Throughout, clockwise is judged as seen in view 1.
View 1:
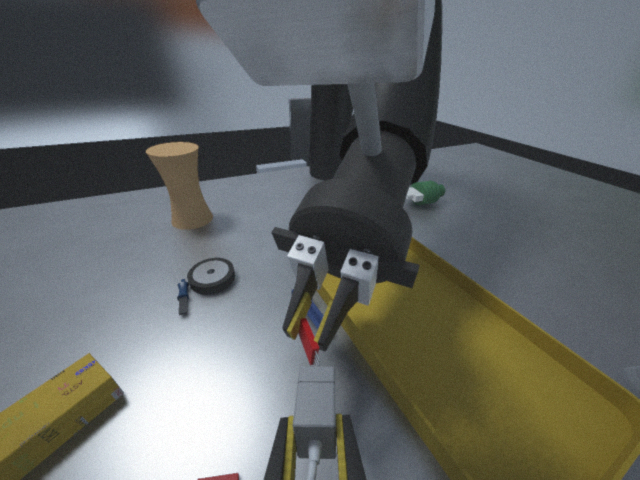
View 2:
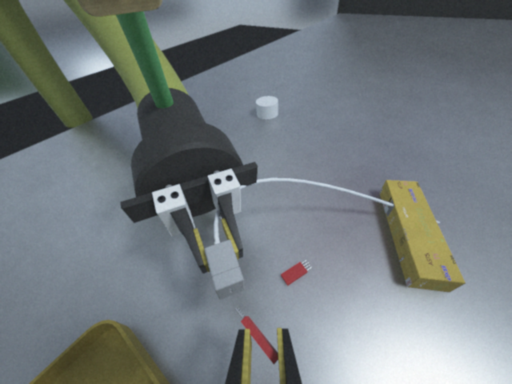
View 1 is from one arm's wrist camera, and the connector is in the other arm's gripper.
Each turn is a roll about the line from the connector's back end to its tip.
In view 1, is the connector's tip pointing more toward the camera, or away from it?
Toward
